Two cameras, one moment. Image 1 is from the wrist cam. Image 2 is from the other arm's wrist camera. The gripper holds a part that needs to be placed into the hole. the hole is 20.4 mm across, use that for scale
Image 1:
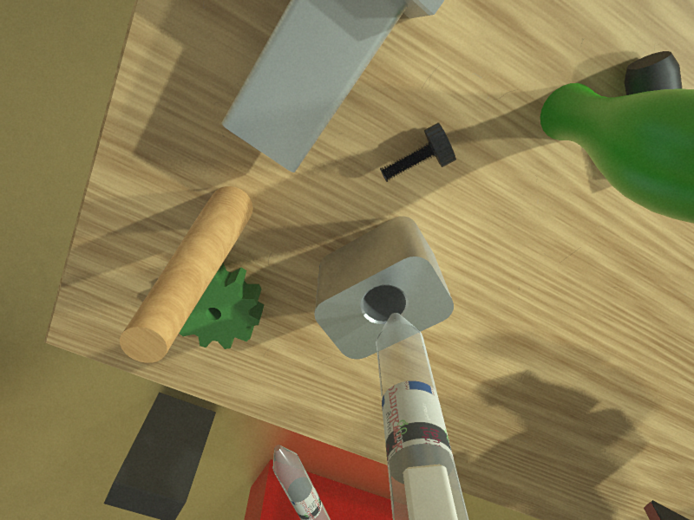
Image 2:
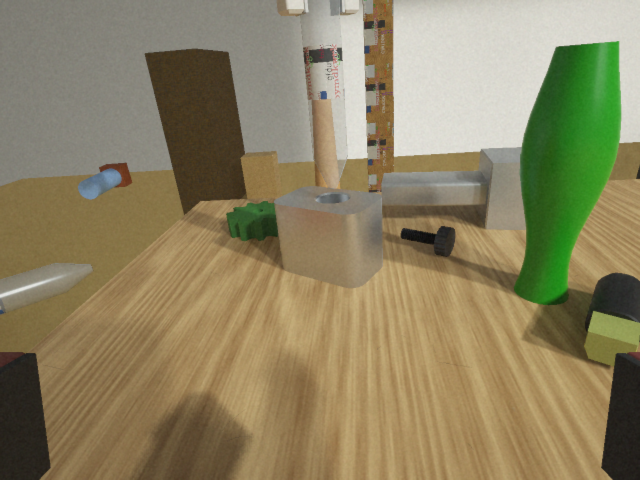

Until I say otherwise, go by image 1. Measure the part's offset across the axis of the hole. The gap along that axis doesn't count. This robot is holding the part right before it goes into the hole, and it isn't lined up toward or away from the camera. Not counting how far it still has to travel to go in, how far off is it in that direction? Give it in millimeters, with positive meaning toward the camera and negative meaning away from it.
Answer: -2.3 mm
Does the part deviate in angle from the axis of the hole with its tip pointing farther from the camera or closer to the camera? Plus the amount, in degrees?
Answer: 0.0°
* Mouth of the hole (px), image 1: (384, 305)
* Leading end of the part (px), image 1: (395, 317)
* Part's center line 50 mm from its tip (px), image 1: (410, 403)
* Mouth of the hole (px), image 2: (332, 197)
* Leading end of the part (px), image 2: (332, 187)
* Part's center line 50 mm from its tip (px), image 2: (326, 96)
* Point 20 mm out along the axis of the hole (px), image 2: (330, 164)
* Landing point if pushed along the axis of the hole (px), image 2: (333, 199)
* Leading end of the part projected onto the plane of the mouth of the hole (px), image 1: (393, 307)
